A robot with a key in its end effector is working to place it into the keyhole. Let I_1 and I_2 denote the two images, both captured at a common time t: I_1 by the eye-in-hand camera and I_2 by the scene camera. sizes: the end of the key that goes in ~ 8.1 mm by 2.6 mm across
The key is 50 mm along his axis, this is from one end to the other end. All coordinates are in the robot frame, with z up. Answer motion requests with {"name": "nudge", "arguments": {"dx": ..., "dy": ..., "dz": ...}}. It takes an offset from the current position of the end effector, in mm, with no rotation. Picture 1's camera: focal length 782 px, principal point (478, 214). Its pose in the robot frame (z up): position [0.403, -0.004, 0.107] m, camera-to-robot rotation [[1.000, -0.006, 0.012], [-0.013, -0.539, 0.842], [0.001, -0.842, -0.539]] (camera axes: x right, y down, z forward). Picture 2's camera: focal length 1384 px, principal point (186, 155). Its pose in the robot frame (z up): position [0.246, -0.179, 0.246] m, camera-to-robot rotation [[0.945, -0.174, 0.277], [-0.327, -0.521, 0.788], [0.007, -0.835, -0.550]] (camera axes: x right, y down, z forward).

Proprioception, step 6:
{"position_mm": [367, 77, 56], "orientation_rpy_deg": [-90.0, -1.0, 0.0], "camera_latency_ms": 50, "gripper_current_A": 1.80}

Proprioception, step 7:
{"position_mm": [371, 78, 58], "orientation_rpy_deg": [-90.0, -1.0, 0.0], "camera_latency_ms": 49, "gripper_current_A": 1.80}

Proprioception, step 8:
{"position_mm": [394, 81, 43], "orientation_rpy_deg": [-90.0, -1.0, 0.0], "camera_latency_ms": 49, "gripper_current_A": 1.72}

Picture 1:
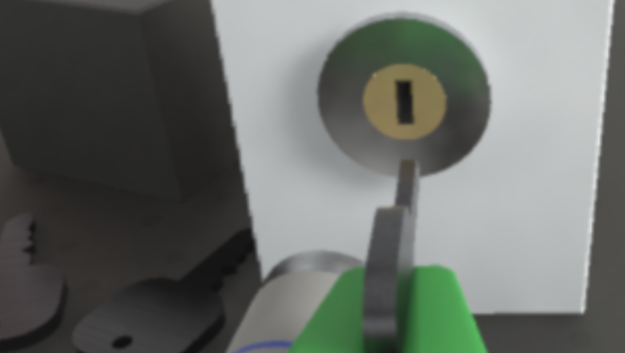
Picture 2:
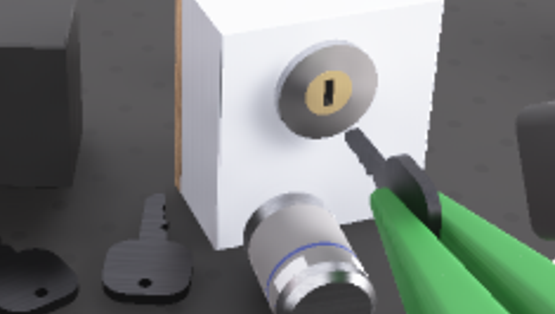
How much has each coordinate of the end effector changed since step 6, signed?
[27, 4, -13]
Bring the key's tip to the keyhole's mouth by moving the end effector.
{"name": "nudge", "arguments": {"dx": -1, "dy": 11, "dz": 7}}
